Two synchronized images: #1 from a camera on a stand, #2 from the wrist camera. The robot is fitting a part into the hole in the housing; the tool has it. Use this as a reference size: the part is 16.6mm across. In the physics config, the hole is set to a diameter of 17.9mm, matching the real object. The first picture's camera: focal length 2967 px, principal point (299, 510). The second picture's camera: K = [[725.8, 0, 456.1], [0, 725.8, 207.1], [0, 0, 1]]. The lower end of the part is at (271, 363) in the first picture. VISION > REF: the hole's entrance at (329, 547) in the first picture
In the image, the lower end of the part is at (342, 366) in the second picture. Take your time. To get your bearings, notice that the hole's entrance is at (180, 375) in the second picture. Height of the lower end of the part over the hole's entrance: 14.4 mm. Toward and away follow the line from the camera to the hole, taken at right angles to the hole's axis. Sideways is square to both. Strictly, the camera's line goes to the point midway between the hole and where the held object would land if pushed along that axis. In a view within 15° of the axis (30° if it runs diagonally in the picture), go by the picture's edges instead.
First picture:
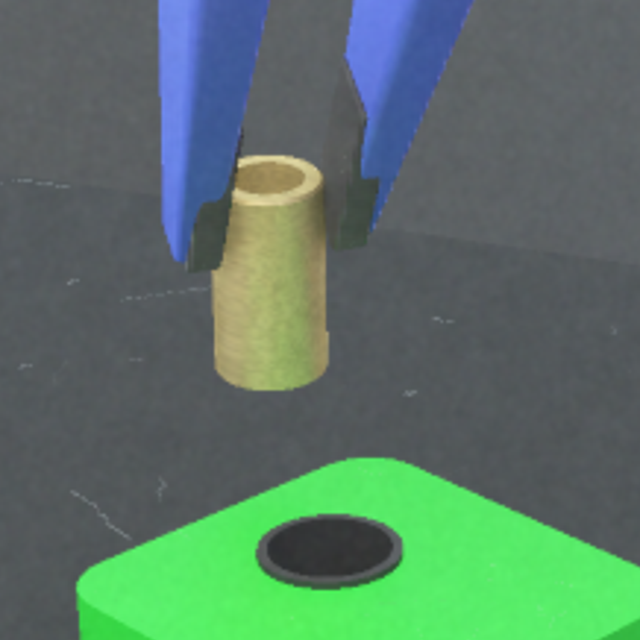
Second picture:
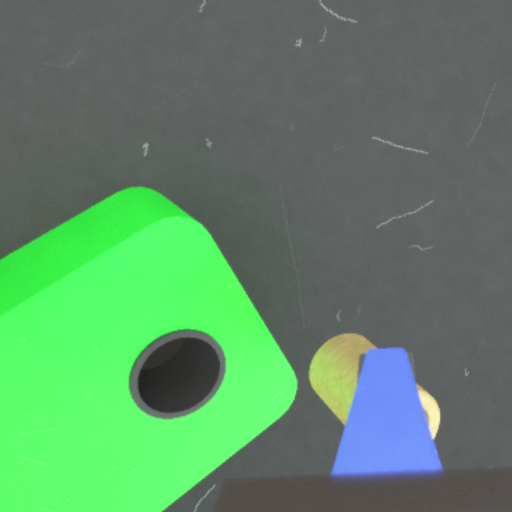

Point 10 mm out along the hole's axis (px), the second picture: (195, 395)
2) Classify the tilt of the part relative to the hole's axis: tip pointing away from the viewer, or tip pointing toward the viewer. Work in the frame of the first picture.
Away
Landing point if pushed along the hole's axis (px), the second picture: (314, 342)
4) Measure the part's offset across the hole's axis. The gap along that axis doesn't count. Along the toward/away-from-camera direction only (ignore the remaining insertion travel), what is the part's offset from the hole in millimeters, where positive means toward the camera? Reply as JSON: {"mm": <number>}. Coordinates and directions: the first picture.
{"mm": -31.8}
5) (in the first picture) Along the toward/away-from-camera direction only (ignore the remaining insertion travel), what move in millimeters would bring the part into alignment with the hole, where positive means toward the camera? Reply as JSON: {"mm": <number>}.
{"mm": 31.8}
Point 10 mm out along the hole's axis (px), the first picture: (327, 483)
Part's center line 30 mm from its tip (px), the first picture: (266, 179)
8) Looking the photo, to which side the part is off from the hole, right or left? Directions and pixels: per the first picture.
Left
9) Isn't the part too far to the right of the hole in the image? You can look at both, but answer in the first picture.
No
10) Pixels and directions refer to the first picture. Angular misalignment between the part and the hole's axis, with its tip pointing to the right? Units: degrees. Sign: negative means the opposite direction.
-1
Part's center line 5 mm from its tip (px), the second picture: (352, 375)
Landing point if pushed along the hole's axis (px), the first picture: (274, 450)
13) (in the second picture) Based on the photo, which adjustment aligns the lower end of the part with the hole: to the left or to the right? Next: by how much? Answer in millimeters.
Left, 26.1 mm
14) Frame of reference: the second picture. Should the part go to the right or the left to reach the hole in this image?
The left
